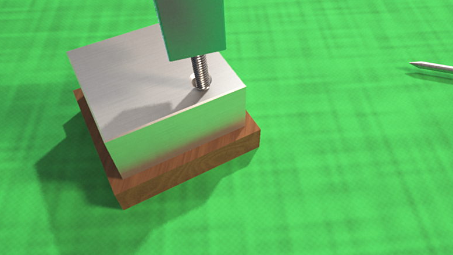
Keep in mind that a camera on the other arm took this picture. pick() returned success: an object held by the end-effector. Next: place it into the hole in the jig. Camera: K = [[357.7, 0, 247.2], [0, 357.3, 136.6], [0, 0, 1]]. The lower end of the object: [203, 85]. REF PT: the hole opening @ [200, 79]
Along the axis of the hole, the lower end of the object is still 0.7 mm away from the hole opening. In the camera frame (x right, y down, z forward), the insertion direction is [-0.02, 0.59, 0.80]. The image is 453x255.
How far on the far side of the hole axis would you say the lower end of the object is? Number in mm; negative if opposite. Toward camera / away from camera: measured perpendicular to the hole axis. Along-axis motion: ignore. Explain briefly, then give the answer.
Lower end at [203, 85], hole at [200, 79]
Gap along the axis ≈ 0.7 mm
Pushed straight in, it lands at [203, 86]
Its miss has a component of 7.0 px to the near side
Scale that way ≈ 2.05 px/mm
Offset = 7.0 / 2.05 = 3.4 mm
Final answer: -3.4
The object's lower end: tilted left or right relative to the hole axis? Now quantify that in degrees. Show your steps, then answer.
Lower end at [203, 85]
10 mm back along its center line: [199, 63]
If it were straight, that would be at [200, 63]
The difference has a component of 1.2 px left
At about 3.15 px/mm, that's 1.2 / 3.15 = 0.4 mm
Its top leans asin(0.4 / 10) = 2° that way, so its lower end points right
Final answer: Right, 2 degrees
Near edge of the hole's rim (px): [201, 86]
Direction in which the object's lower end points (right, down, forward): [0.02, 0.59, 0.81]
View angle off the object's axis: 45 degrees
